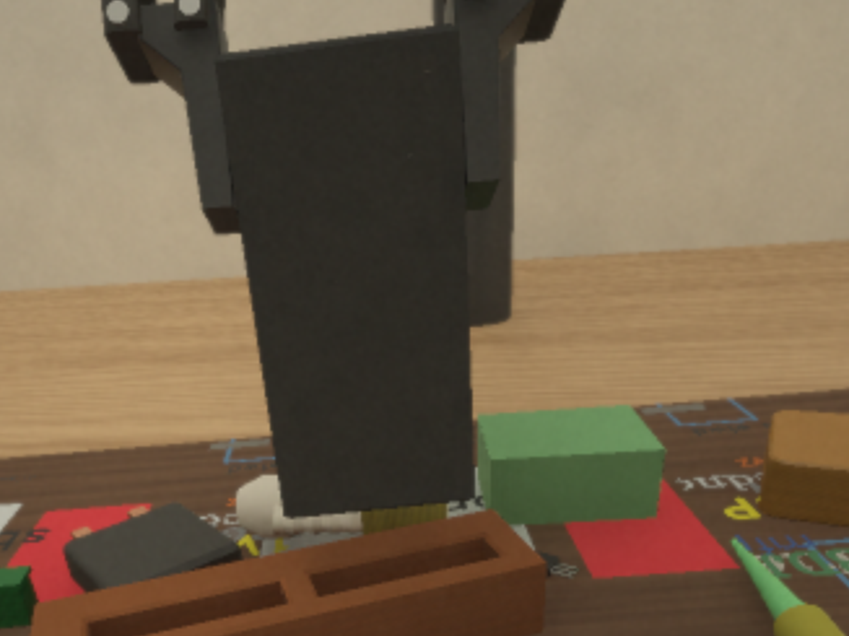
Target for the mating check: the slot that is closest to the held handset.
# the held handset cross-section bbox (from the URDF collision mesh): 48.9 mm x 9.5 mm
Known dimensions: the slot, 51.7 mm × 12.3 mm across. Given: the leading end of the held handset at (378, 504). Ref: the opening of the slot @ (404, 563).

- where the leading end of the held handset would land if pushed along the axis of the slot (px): (382, 566)
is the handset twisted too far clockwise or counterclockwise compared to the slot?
clockwise
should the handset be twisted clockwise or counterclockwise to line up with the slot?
counterclockwise
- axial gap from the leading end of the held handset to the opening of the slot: 19 mm
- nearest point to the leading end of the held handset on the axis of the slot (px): (401, 501)
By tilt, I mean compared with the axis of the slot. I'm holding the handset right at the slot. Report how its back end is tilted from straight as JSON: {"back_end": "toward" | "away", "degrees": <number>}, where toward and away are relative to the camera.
{"back_end": "away", "degrees": 4.1}
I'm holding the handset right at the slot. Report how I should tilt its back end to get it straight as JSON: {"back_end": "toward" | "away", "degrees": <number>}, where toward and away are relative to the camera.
{"back_end": "toward", "degrees": 4.1}
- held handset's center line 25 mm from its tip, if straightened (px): (372, 413)
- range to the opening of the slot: 20.9 cm
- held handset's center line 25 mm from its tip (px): (369, 411)
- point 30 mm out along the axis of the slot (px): (399, 462)
